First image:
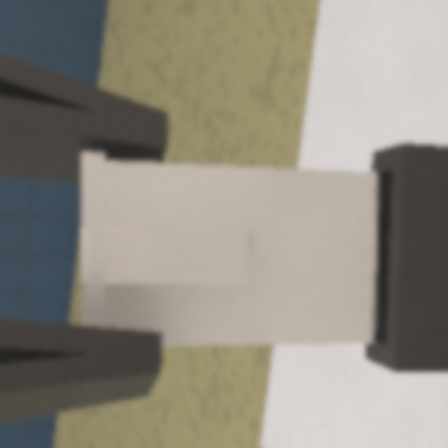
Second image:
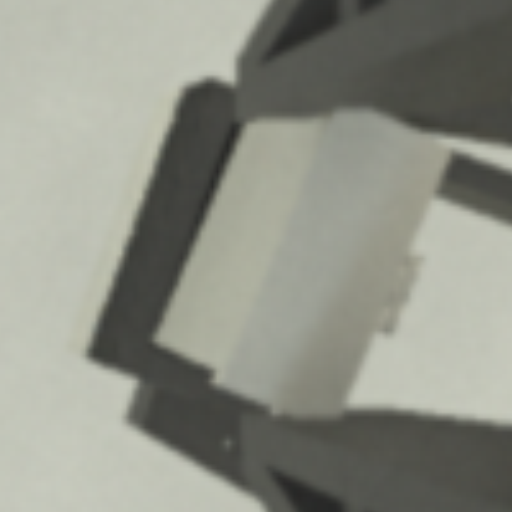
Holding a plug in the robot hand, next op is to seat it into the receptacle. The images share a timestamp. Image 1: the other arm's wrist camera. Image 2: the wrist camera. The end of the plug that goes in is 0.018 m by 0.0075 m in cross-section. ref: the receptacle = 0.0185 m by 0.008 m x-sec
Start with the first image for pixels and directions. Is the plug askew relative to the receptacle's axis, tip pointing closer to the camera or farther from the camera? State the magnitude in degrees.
0°
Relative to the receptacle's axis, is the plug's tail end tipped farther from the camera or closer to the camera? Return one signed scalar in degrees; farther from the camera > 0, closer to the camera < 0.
0
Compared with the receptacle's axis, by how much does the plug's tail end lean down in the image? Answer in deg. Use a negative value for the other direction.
1
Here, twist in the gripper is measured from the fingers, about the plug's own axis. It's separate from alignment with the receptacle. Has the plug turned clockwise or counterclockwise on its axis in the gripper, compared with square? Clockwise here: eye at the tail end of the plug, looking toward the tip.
Clockwise
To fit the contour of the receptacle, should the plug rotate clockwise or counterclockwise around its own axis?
Counterclockwise
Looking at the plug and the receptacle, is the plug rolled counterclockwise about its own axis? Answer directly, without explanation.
No
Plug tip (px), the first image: [368, 255]
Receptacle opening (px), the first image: [380, 256]
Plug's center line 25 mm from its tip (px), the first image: [124, 252]
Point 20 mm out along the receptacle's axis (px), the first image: [189, 250]
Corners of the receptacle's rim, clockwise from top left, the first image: [375, 172], [392, 168], [386, 345], [369, 339]
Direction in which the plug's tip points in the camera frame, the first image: [0.94, 0.00, 0.33]
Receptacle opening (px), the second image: [239, 251]
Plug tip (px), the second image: [244, 251]
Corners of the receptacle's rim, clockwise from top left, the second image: [232, 120], [327, 157], [247, 382], [150, 347]
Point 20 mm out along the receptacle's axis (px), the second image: [300, 254]
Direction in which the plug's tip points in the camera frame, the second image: [-0.23, -0.06, 0.97]
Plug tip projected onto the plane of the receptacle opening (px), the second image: [240, 251]
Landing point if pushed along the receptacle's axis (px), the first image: [380, 256]
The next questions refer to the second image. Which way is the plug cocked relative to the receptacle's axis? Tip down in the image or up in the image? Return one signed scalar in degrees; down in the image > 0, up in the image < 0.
-1
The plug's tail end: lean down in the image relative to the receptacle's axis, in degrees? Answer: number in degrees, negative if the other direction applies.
1
